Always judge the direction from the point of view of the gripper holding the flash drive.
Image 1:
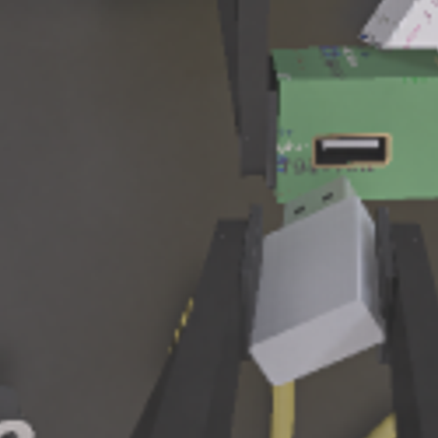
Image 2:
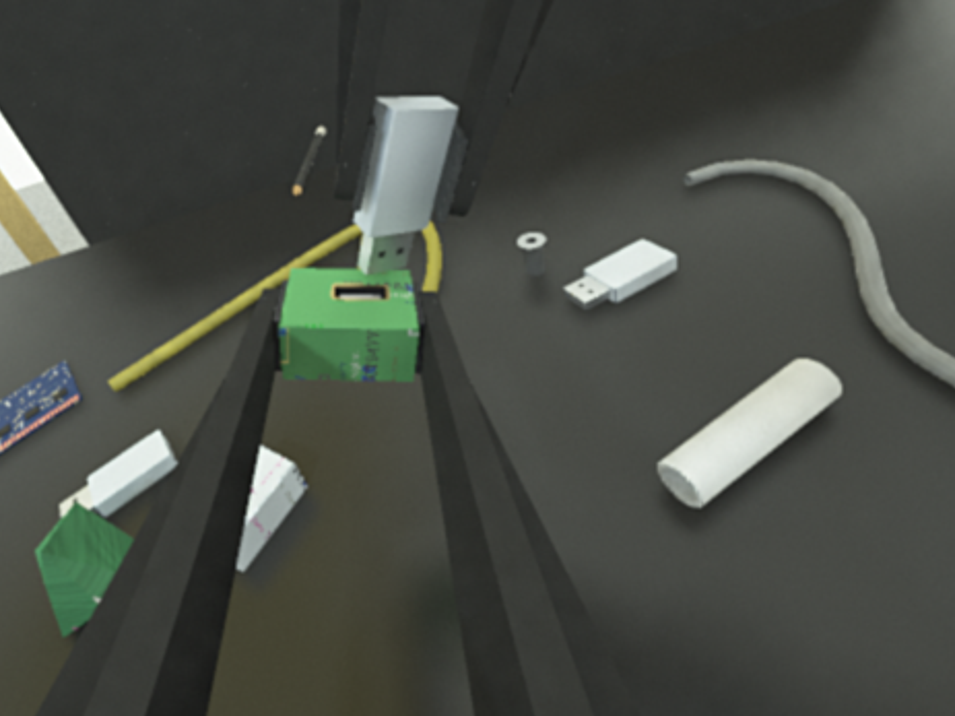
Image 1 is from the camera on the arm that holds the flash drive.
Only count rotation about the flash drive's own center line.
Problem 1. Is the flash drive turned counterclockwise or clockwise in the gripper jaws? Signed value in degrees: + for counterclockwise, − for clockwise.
29

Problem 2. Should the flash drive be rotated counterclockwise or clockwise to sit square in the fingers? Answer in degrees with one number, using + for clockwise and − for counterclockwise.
29
